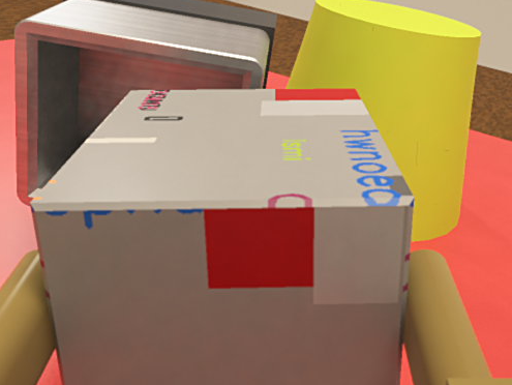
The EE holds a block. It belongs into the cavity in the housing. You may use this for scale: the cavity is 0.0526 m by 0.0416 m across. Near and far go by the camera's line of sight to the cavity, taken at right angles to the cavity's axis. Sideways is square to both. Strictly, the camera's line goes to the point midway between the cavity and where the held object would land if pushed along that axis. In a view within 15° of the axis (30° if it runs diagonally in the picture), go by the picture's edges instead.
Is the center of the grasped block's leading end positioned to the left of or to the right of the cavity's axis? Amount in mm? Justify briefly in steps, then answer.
Leading end at (246,171), cavity at (134,136)
Gap along the axis ≈ 16.9 mm
Pushed straight in, it lands at (251,147)
Its miss has a component of 111.2 px right
Scale that way ≈ 3.79 px/mm
Offset = 111.2 / 3.79 = 29.3 mm
So: 29.3 mm right
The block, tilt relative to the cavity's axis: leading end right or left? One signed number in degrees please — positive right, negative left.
-1
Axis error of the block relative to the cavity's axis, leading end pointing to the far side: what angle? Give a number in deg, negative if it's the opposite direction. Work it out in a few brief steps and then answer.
If it were straight, the block would be seen about 23° from end-on
It's seen about 20° from end-on
Its back end leans 23 - 20 = 3° to the near side, so its leading end points to the far side
So: 3
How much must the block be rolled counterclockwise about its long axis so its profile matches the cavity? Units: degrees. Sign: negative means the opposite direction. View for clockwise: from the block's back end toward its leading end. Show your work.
Across its leading end, its midline runs from (143,172) to (348,169)
Matched to the cavity, that would run from (143,155) to (346,186)
So it's rolled about 10° counterclockwise
So: -10
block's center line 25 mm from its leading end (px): (242,211)
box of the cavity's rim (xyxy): [34, 41, 243, 220]
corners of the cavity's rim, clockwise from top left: (34,41), (243,77), (223,220), (34,191)
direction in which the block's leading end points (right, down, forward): [-0.04, -0.39, 0.92]
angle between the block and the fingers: 4°
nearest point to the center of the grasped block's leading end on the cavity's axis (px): (119,159)
